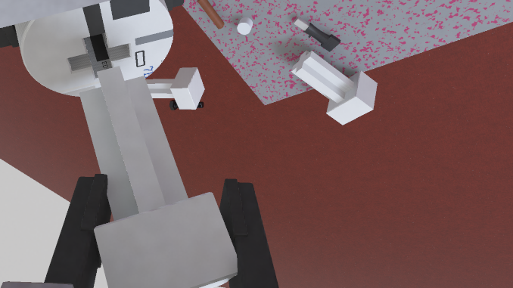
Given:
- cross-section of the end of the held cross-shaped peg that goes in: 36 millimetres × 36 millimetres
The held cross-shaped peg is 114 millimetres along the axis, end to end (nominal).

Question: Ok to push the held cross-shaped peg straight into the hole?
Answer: Not yet. Swing the held cross-shaped peg's tail end 4 degrees away from the camera, pivoting on its leading end. Shift the held cross-shaped peg 1.9 mm left and 6.3 mm away from the camera. Then guide it straight in.
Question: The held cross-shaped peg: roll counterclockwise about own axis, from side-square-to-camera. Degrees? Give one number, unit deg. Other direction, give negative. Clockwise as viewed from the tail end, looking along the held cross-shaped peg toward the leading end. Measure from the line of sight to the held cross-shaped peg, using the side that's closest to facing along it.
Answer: -2
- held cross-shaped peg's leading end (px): (113, 90)
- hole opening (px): (100, 58)
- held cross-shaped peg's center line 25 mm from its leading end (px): (125, 128)
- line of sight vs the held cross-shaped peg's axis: 53 degrees
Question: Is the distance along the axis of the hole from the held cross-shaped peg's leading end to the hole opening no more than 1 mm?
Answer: no
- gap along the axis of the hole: 27.4 mm
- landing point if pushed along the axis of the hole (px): (101, 50)
